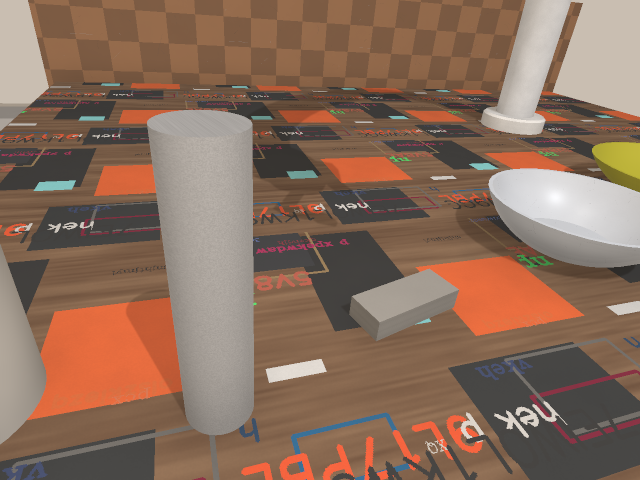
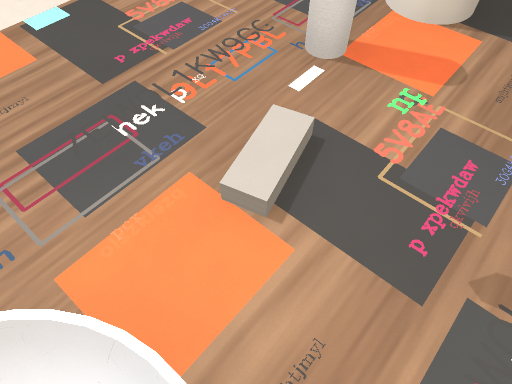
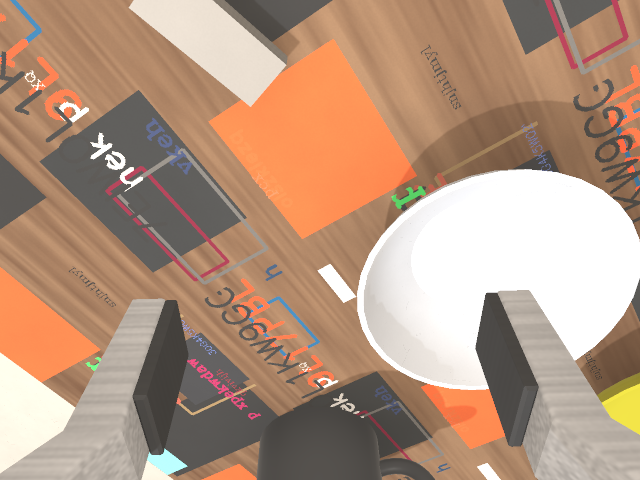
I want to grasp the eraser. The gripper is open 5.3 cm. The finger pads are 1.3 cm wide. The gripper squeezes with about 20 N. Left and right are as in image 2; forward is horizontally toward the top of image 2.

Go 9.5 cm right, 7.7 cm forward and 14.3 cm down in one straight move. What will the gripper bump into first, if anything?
Nothing
